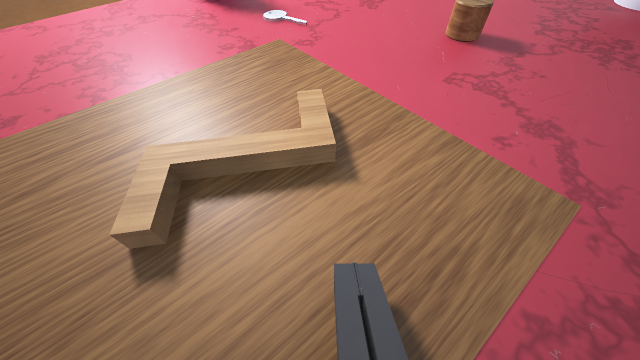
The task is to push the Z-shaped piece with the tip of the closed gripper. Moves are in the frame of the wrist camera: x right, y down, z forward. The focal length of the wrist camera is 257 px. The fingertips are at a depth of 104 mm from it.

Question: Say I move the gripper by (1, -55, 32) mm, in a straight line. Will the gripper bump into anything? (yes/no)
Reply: no
